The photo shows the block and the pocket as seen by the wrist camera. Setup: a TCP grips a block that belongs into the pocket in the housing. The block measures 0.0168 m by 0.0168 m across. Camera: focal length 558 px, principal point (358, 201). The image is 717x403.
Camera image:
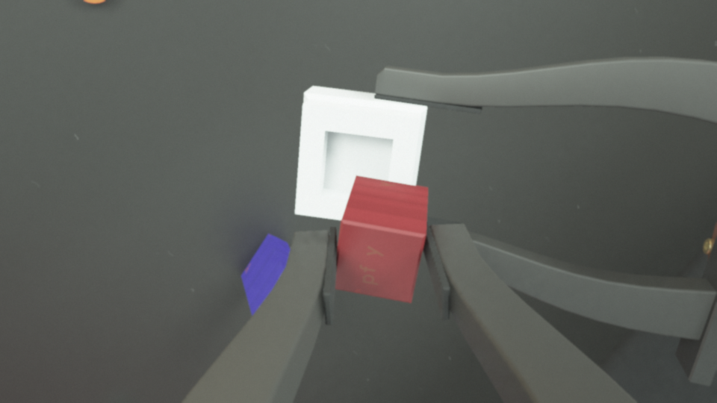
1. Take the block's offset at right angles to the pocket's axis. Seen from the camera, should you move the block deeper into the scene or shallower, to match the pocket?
Shallower
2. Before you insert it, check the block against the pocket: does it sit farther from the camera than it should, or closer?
Farther
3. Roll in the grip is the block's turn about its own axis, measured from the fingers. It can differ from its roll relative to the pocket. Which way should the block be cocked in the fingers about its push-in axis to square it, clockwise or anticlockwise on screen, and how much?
anticlockwise, 10°
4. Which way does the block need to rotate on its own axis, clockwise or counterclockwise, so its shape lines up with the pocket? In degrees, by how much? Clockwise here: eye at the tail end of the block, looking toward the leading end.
Counterclockwise, 2°
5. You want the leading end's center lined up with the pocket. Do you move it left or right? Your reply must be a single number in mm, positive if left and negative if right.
10
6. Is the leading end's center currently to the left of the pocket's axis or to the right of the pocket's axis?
Right
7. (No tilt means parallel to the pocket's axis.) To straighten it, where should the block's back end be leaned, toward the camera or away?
It should be leaned toward the camera.
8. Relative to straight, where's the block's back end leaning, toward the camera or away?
It's leaning away from the camera.
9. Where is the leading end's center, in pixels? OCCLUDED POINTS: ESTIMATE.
(386, 212)
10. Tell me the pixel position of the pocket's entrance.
(355, 168)
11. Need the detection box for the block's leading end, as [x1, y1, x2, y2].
[349, 176, 425, 245]
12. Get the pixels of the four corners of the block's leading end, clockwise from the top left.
(358, 176), (425, 188), (413, 245), (349, 234)
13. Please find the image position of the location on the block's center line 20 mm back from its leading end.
(378, 256)
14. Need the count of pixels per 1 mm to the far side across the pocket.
3.6
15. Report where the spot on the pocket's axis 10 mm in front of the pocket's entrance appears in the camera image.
(351, 178)
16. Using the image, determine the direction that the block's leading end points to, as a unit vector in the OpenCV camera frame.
[0.13, -0.45, 0.89]
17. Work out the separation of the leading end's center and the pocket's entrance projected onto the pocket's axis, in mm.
20 mm
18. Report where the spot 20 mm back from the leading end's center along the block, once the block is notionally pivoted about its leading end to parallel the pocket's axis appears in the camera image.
(381, 245)
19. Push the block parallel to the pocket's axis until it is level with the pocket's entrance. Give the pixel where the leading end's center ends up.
(390, 187)
